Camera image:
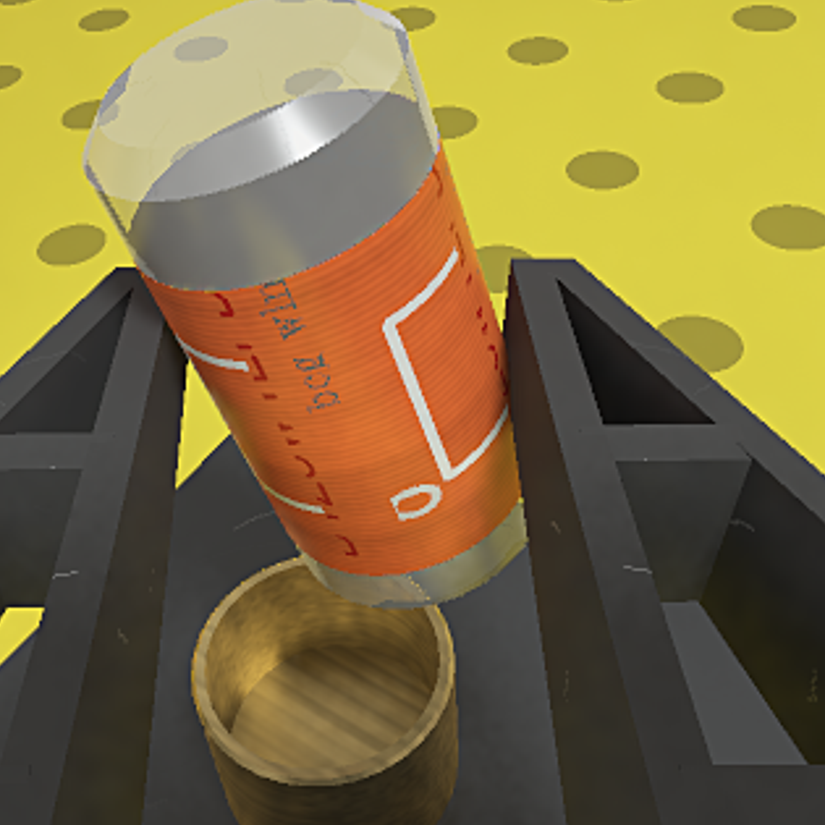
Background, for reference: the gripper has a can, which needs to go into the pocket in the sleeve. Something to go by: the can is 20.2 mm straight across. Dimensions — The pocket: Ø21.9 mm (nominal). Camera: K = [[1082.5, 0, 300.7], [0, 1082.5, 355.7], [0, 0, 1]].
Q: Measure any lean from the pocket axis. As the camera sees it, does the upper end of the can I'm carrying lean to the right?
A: No

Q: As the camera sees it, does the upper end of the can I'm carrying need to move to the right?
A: Yes

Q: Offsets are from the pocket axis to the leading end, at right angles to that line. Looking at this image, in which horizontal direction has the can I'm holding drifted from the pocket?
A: To the right.

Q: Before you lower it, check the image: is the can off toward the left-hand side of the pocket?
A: No

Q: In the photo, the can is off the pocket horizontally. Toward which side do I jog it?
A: The left side
